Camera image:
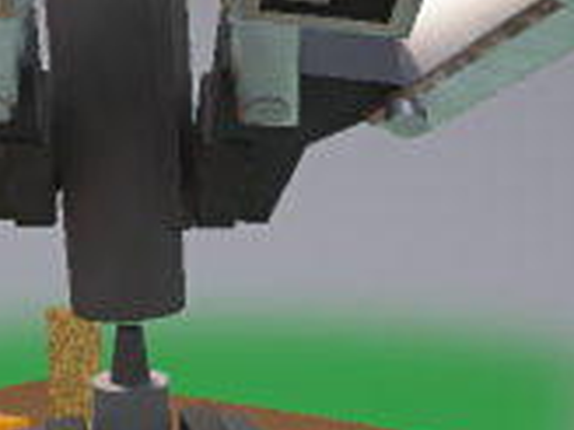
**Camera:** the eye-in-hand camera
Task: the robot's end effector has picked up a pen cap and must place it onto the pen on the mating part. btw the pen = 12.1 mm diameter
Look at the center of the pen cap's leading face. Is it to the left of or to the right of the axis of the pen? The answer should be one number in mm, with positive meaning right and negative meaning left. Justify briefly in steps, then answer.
Leading end at (128, 309), pen at (129, 326)
Gap along the axis ≈ 2.9 mm
Pushed straight on, it lands at (129, 329)
Its miss has a component of 0.0 px left
Scale that way ≈ 7.25 px/mm
Offset = 0.0 / 7.25 = 0.0 mm
So: 0.0
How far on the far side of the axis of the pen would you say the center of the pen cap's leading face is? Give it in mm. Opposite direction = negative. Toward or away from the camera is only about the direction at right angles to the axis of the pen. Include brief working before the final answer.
Leading end at (128, 309), pen at (129, 326)
Gap along the axis ≈ 2.9 mm
Pushed straight on, it lands at (129, 329)
Its miss has a component of 3.6 px to the near side
Scale that way ≈ 1.89 px/mm
Offset = 3.6 / 1.89 = 1.9 mm
So: -1.9
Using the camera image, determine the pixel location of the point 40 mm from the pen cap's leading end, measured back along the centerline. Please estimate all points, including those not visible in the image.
(108, 22)
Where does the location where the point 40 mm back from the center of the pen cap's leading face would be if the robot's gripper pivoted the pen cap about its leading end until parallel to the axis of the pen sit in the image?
(122, 21)
